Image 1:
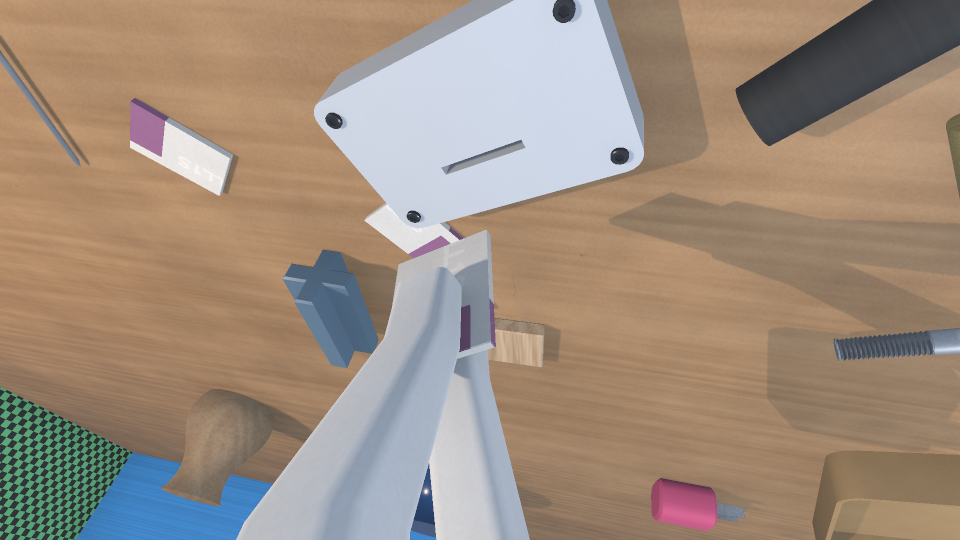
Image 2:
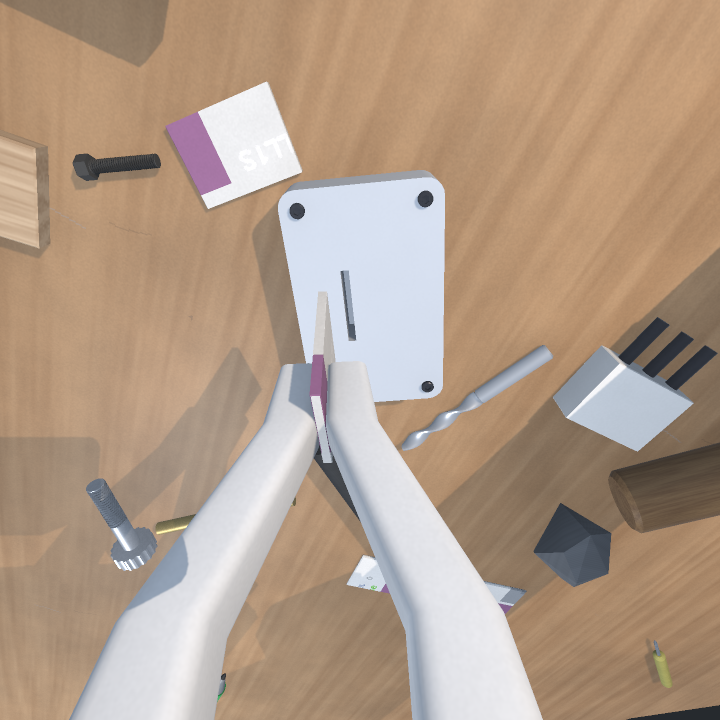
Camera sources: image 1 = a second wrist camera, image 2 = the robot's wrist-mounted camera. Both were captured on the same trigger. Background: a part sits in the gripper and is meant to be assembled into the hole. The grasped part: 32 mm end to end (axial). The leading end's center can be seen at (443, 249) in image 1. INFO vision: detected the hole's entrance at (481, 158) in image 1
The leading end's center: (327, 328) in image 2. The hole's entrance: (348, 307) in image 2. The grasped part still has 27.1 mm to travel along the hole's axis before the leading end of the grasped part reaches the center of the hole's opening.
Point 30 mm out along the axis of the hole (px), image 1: (454, 242)
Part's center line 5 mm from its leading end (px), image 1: (442, 264)
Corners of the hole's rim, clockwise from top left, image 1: (440, 167), (521, 139), (525, 147), (446, 174)
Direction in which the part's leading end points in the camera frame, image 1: [-0.02, -0.72, 0.70]
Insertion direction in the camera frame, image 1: [0.20, -0.78, 0.59]
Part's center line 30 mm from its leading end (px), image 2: (322, 424)
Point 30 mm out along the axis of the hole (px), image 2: (345, 355)
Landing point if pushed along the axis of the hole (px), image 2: (333, 289)
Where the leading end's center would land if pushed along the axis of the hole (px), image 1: (468, 176)
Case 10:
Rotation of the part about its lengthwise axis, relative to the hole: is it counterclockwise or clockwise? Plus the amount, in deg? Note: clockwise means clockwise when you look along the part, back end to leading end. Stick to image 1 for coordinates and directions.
Clockwise, 3°
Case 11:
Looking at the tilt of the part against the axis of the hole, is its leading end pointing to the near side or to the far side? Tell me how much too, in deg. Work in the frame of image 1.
Far side, 10°
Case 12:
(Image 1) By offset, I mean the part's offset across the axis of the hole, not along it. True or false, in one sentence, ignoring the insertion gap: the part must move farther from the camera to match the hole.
False, it must not move farther from the camera.
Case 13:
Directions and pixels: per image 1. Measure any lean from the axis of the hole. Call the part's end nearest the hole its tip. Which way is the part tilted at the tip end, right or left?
Left
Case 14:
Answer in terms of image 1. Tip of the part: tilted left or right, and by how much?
Left by 10°
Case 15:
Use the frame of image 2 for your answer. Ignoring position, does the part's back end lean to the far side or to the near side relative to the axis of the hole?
Far side
